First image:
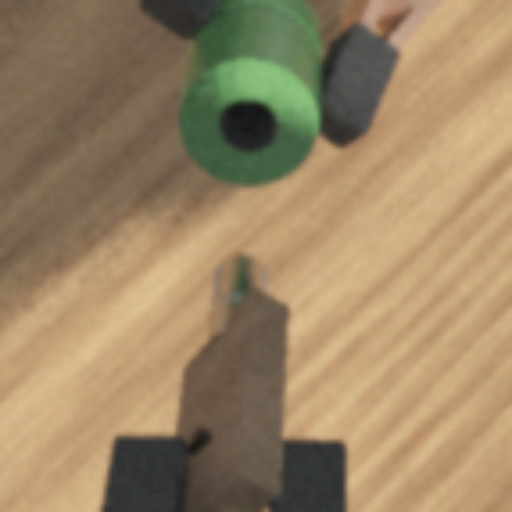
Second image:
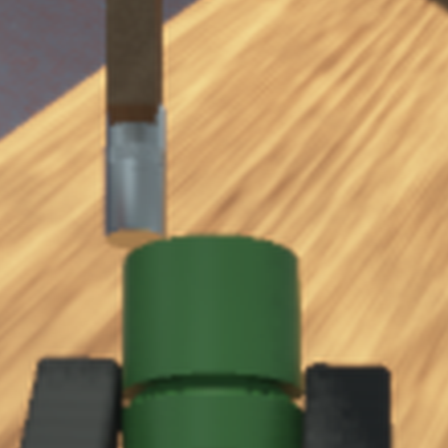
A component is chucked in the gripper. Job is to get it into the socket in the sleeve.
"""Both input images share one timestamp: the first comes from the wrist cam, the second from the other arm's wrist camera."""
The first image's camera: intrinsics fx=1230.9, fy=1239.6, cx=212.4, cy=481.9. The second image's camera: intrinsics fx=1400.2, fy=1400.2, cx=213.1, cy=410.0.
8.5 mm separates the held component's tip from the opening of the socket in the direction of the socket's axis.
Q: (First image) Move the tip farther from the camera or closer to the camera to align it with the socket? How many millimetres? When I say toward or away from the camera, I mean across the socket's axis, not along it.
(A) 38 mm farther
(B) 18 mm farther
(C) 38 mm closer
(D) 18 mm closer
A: D

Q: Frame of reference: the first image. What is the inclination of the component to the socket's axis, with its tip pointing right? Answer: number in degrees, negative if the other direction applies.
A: 0
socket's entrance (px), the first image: (248, 126)
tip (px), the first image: (241, 274)
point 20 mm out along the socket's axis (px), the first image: (239, 214)
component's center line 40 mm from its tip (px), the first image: (221, 486)
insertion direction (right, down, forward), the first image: [0.07, -0.73, 0.68]
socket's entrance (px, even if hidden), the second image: (211, 264)
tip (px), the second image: (135, 239)
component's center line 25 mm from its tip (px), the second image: (136, 46)
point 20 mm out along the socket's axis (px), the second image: (210, 91)
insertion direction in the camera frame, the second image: [0.01, 0.97, -0.23]
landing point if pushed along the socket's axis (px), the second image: (134, 308)
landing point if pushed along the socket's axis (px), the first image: (244, 237)

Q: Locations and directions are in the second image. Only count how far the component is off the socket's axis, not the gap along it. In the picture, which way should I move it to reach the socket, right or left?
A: right
